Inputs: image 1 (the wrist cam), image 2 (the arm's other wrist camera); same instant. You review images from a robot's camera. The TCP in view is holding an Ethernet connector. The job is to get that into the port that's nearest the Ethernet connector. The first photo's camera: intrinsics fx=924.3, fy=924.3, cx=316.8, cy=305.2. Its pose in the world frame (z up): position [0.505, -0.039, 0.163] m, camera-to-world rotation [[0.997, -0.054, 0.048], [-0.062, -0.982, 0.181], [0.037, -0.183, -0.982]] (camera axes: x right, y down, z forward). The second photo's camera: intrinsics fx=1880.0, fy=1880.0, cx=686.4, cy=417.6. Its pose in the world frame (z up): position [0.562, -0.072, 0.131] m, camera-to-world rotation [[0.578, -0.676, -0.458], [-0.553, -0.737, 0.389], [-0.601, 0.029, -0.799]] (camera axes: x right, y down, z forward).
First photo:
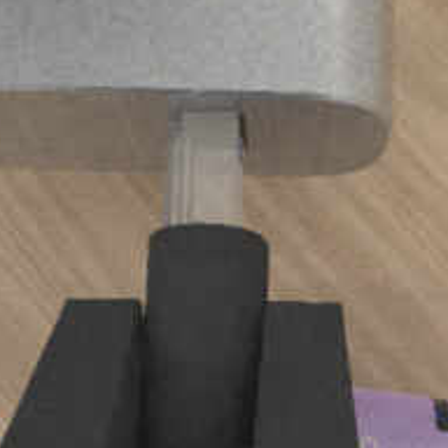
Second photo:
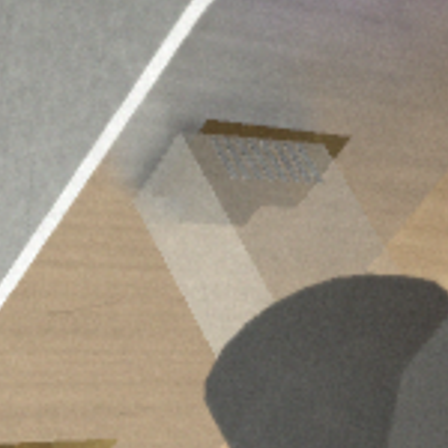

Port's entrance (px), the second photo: [254, 165]
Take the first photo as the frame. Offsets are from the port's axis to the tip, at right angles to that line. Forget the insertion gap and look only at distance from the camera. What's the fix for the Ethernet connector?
Move it away from the camera.
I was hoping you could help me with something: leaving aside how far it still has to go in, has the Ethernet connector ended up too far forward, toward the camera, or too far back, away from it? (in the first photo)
forward
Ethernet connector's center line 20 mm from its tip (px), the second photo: [362, 407]
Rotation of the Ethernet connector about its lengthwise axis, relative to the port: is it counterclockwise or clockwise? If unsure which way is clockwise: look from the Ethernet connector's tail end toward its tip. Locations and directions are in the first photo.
Counterclockwise
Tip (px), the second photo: [229, 169]
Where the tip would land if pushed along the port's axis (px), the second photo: [228, 167]
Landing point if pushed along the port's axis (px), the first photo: [214, 126]
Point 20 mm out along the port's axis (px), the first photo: [213, 282]
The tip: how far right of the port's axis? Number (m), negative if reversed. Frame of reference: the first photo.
-0.001
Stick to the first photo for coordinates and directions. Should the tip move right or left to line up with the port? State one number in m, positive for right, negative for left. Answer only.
0.001
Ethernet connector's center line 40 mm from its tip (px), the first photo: [202, 442]
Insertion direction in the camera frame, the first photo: [0.01, -0.98, 0.18]
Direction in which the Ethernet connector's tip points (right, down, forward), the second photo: [-0.50, -0.79, 0.36]
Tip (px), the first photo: [214, 127]
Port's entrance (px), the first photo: [218, 132]
